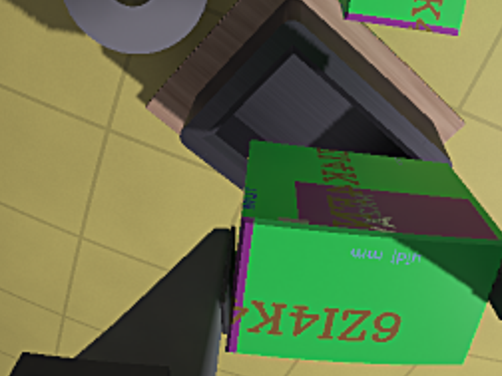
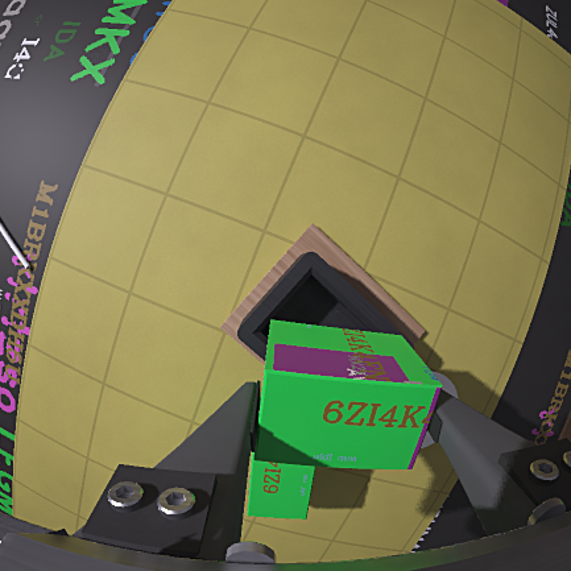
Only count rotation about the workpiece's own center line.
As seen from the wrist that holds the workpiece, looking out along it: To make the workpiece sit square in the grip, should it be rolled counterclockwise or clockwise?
Counterclockwise
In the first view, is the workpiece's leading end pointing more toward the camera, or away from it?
Away
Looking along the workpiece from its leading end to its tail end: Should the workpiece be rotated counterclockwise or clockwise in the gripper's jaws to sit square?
Clockwise
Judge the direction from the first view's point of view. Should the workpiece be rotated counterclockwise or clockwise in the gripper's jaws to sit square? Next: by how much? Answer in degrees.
8° counterclockwise
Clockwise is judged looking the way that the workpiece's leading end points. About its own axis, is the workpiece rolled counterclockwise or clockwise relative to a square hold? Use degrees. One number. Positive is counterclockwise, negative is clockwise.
-8
